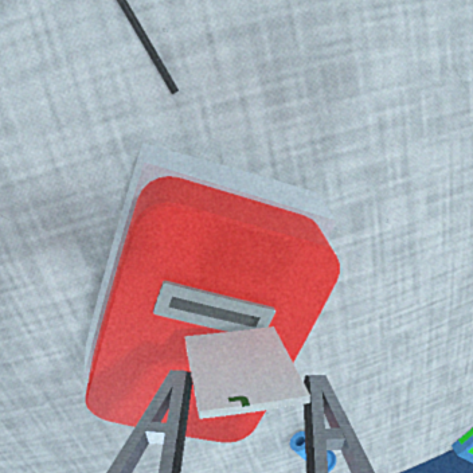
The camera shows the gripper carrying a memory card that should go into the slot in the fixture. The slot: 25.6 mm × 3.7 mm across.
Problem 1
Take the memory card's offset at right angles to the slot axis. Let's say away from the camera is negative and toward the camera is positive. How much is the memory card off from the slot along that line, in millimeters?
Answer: -3.7 mm

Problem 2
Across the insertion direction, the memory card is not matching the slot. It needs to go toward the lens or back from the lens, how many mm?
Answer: Toward the lens, 3.7 mm.

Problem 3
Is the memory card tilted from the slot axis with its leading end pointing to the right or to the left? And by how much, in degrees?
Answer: left, 4.8°

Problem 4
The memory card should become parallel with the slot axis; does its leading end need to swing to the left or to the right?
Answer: right

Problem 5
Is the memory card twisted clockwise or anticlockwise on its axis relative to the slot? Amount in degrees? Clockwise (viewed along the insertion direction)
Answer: anticlockwise, 20.6°

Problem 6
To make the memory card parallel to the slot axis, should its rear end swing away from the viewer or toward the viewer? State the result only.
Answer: away

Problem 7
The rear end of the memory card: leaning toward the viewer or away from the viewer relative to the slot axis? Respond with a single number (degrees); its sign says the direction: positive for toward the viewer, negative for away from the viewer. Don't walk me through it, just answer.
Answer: 7.4

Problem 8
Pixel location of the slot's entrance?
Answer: (215, 312)

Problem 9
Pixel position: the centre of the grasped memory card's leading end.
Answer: (229, 334)

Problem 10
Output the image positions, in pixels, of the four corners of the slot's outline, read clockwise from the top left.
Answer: (172, 296), (260, 317), (255, 327), (168, 307)

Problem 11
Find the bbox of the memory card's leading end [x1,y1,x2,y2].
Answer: [184, 326, 273, 342]

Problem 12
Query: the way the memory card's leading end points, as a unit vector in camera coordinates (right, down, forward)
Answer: [-0.16, -0.25, 0.95]

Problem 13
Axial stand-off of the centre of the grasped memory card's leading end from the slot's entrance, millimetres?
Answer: 6.0 mm

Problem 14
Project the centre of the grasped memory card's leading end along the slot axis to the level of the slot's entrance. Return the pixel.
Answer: (227, 321)

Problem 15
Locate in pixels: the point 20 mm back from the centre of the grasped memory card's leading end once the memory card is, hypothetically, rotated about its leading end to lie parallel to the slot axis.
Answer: (238, 386)
